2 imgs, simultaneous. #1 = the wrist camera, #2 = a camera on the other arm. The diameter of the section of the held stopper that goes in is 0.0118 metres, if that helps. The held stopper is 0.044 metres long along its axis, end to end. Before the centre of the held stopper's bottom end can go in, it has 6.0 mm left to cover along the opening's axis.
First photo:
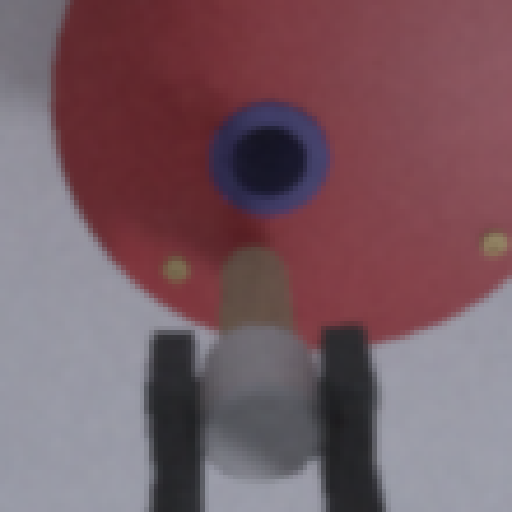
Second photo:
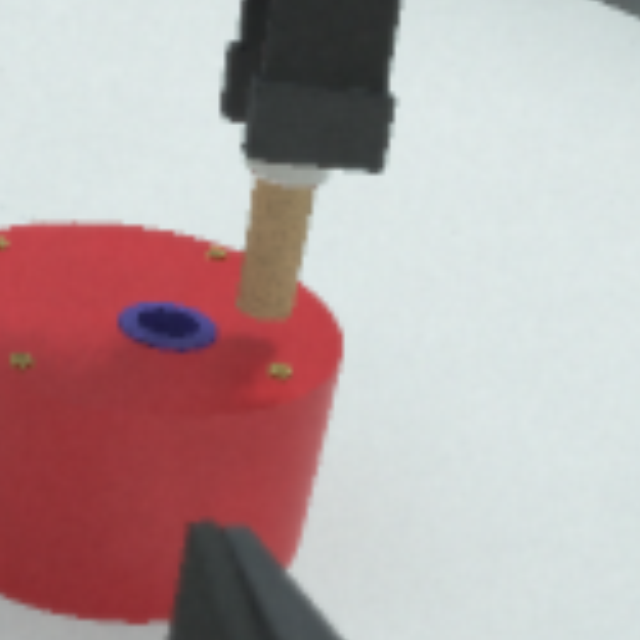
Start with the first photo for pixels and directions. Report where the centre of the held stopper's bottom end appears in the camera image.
[254, 276]
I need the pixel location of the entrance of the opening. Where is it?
[269, 162]
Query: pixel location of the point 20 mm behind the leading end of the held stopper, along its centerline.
[257, 340]
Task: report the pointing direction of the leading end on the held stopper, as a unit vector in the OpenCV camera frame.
[0.01, -0.50, 0.87]
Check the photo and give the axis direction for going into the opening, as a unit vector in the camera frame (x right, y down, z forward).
[0.01, -0.50, 0.87]
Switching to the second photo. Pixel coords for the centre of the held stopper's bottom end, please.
[263, 308]
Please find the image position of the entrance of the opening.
[168, 322]
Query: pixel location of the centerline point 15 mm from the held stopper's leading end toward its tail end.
[276, 237]
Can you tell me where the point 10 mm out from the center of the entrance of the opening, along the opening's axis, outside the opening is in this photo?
[175, 276]
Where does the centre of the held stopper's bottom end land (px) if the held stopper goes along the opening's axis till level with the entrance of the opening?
[259, 335]
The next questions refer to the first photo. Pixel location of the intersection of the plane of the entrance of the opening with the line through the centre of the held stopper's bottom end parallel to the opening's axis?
[253, 260]
